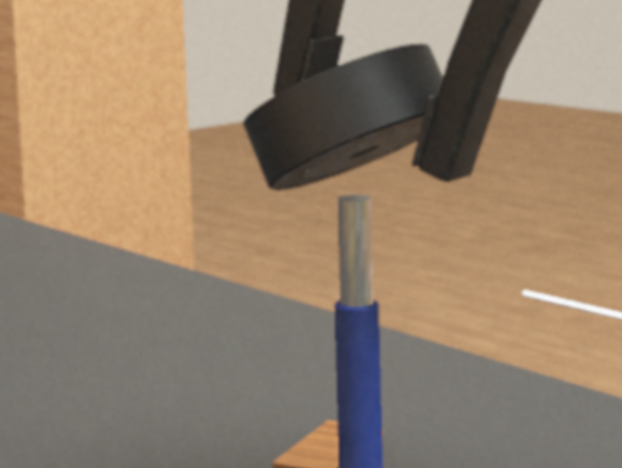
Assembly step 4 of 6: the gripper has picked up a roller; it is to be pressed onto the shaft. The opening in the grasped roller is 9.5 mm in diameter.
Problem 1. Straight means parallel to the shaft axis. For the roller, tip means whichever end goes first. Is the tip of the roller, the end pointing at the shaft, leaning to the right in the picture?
Yes
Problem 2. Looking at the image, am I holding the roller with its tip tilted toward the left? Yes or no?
No
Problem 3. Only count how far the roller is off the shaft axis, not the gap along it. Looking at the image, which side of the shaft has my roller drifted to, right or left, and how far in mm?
Right, 2.9 mm
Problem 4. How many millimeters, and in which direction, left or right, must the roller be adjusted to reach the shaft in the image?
2.9 mm, left
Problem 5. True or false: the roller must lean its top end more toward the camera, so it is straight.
True
